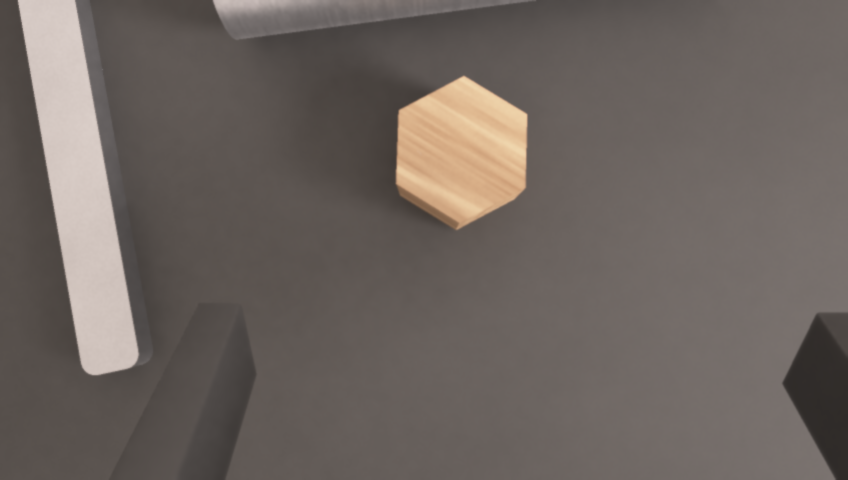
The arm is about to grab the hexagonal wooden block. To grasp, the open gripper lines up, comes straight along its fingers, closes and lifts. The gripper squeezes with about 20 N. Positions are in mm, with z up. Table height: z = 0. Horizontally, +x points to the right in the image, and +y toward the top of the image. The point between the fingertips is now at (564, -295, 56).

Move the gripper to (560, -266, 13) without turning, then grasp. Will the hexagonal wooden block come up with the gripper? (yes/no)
no
